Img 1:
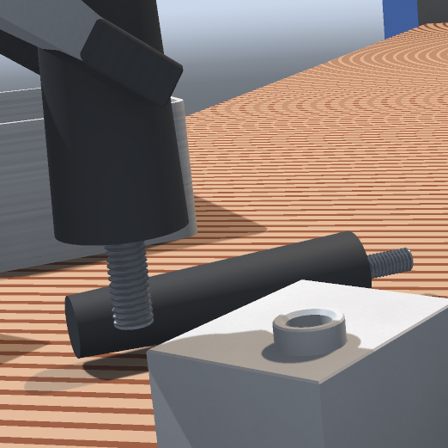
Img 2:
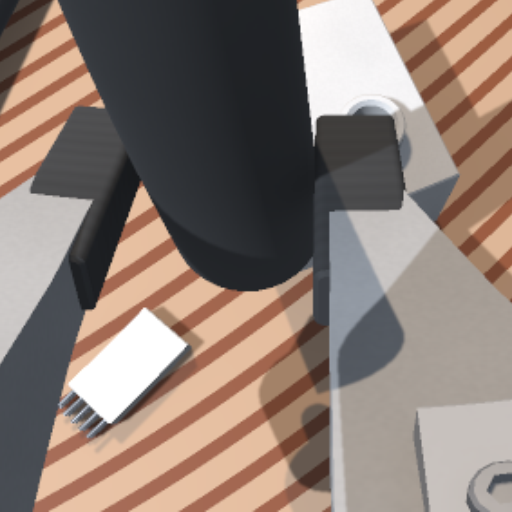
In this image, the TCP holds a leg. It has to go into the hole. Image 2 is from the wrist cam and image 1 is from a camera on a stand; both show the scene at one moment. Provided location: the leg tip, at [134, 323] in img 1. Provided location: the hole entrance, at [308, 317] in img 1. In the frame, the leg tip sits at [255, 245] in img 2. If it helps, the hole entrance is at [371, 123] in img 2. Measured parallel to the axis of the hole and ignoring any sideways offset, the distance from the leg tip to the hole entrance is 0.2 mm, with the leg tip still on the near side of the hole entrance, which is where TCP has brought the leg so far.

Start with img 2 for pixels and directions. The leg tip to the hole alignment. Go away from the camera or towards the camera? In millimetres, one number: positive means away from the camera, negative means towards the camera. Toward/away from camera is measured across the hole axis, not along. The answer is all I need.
26
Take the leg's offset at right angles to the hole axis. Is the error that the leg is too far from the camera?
No
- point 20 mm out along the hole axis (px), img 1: [300, 218]
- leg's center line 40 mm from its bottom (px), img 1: [110, 124]
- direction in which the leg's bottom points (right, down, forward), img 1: [0.05, 0.97, 0.24]
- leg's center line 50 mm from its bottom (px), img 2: [227, 158]
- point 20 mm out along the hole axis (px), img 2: [378, 81]
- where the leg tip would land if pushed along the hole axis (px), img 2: [255, 245]
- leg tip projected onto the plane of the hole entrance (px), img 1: [134, 324]
